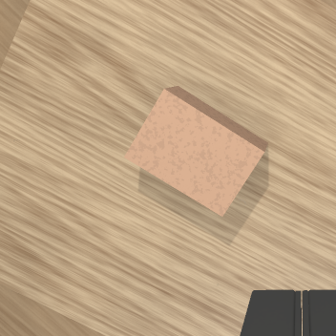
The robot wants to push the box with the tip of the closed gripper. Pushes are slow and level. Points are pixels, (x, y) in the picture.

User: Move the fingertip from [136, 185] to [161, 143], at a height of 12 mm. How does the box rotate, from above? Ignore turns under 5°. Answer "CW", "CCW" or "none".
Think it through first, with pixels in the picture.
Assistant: In the picture, it goes mostly up.
The center of mass is at [199, 149].
The push's line passes left of the center of mass.
Pushing up, left of the center of mass, turns it clockwise.
Answer: CW
